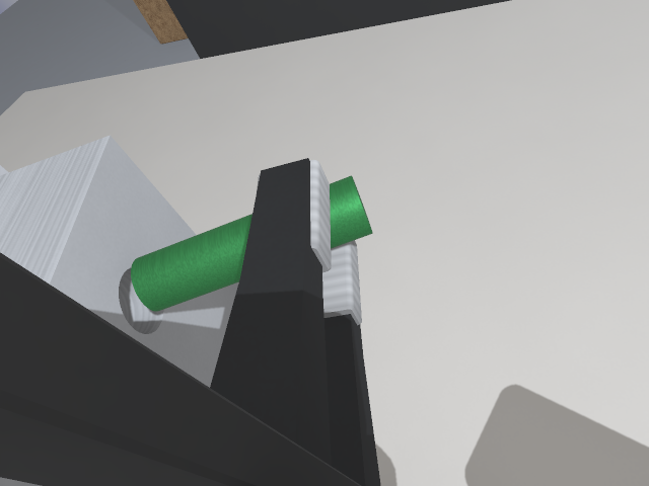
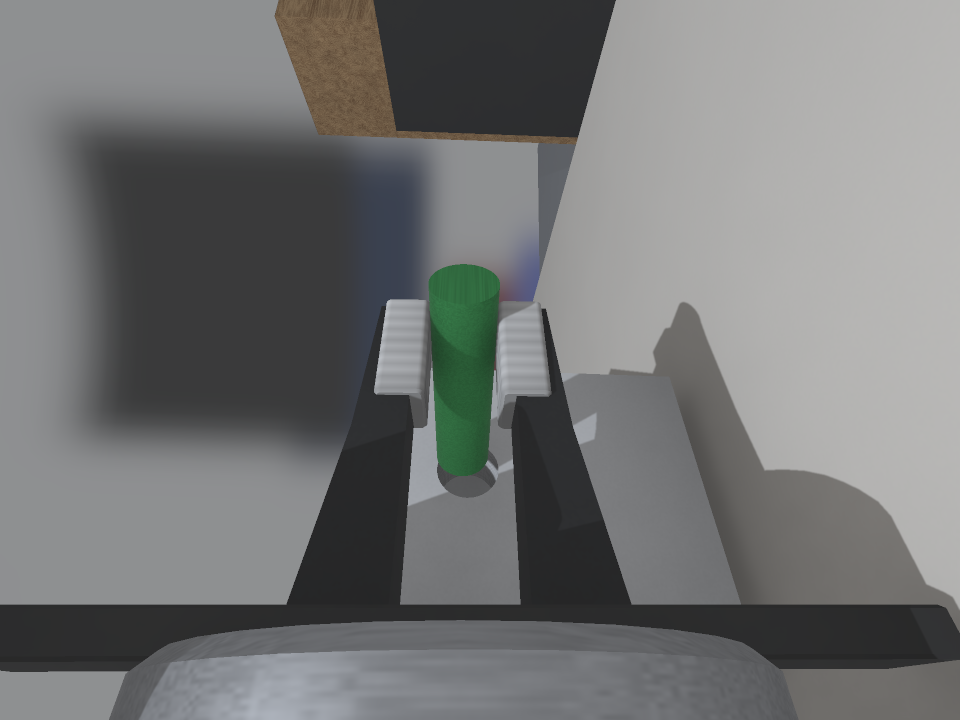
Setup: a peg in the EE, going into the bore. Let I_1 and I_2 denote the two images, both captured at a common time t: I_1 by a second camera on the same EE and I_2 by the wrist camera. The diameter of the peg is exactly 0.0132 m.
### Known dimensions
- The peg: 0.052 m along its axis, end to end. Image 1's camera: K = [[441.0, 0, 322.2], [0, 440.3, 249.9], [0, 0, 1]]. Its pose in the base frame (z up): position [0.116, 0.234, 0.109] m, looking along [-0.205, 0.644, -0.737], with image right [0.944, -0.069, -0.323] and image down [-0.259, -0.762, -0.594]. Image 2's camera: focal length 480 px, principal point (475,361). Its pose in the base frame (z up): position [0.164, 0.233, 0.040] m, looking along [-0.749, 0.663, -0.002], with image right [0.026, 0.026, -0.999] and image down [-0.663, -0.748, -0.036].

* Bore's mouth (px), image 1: (142,300)
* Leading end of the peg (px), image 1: (149,284)
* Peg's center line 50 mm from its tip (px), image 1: (353,207)
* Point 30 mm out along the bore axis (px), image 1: (262,267)
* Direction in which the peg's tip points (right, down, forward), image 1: [-0.93, 0.34, 0.14]
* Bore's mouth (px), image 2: (467,468)
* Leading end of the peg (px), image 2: (462,454)
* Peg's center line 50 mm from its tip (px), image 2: (464,291)
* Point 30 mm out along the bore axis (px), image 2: (469,398)
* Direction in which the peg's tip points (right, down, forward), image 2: [-0.02, 0.74, 0.68]
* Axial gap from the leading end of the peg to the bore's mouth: 2.3 mm
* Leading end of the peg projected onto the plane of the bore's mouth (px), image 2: (462,458)
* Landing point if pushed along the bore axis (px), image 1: (141,286)
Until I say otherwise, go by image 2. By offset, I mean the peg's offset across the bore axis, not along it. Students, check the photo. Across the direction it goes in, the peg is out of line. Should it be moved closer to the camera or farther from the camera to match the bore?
Closer
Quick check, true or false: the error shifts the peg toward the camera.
False
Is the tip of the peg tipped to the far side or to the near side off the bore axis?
Near side
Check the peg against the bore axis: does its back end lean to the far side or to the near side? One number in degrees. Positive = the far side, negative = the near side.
6
